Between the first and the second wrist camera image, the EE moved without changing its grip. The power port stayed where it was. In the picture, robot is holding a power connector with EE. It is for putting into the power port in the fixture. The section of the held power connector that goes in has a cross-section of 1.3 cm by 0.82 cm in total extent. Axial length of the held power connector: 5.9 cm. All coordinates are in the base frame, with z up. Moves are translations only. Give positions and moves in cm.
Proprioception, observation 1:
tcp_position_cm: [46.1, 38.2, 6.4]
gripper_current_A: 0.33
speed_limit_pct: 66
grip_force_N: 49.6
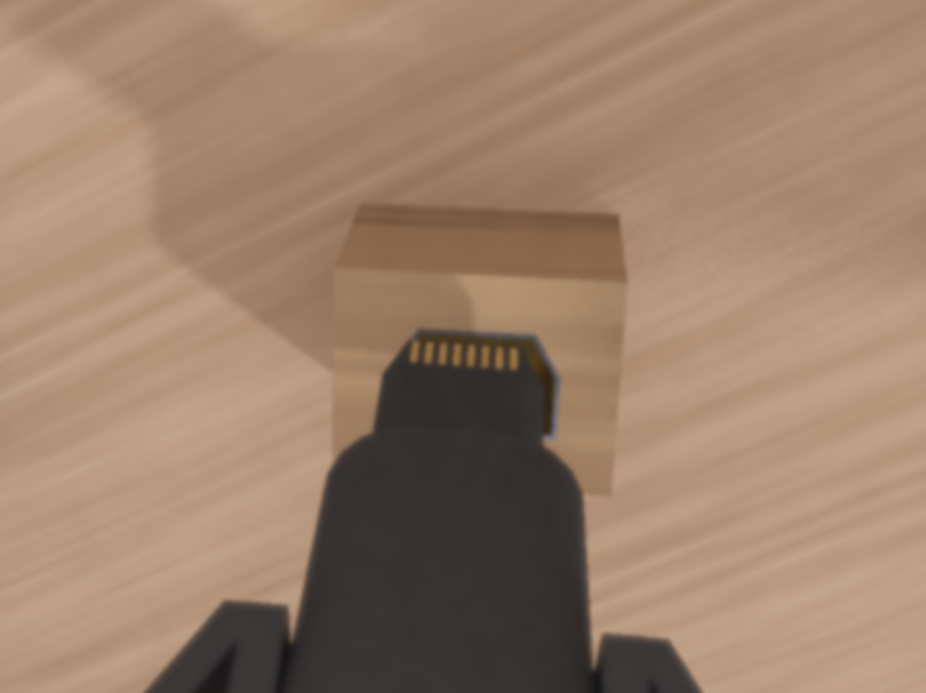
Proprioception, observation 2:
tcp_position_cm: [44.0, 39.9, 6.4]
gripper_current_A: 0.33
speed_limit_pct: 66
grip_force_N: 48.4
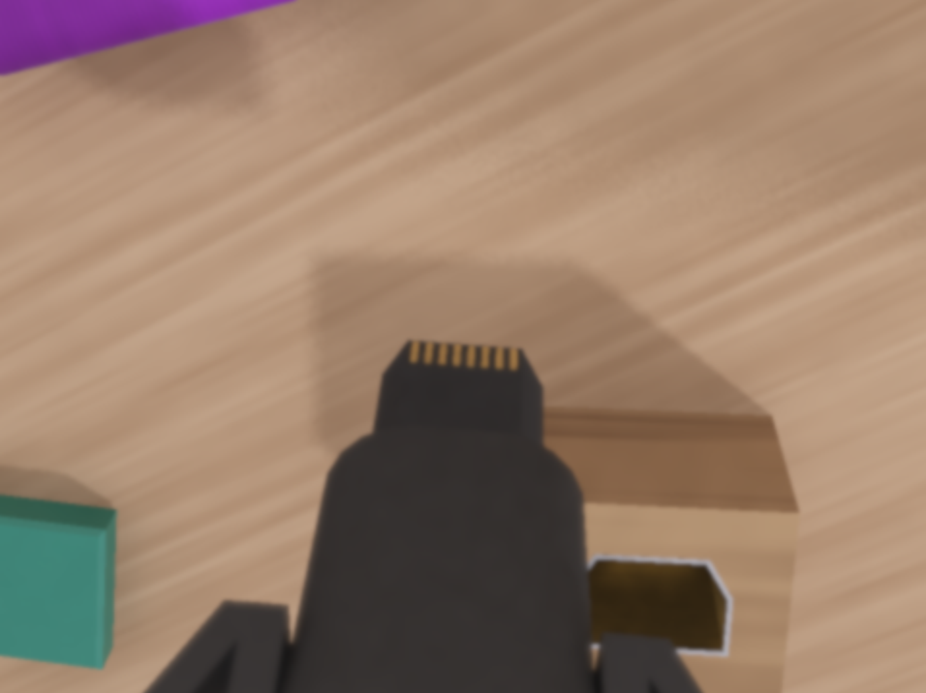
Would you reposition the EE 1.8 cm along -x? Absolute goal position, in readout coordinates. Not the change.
[42.2, 39.9, 6.4]
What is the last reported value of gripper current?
0.33 A
